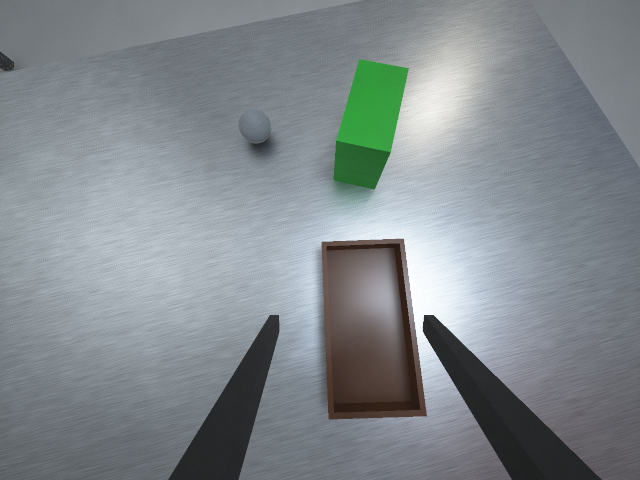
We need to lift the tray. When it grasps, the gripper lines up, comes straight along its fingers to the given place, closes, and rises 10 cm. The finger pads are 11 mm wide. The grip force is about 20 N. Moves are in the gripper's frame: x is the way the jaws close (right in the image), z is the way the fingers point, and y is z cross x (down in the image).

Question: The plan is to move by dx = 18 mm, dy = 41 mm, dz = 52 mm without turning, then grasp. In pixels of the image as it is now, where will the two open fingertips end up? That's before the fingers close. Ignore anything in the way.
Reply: (315, 329) and (415, 329)

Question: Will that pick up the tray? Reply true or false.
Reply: true

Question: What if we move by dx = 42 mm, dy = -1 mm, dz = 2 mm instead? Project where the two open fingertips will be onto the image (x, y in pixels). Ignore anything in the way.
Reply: (353, 318) and (497, 318)

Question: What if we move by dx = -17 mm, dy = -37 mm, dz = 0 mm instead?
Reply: (243, 258) and (397, 258)

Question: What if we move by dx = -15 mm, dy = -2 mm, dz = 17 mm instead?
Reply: (259, 303) and (388, 303)

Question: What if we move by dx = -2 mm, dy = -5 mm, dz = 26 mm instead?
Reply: (283, 292) and (405, 292)
